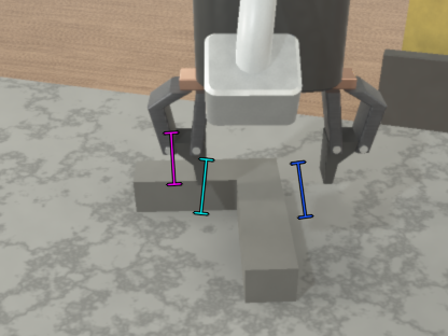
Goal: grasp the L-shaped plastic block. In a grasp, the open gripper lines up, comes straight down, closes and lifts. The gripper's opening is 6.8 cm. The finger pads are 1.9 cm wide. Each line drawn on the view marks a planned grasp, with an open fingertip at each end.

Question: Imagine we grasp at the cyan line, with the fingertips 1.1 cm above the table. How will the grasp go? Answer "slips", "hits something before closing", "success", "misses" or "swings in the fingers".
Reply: success
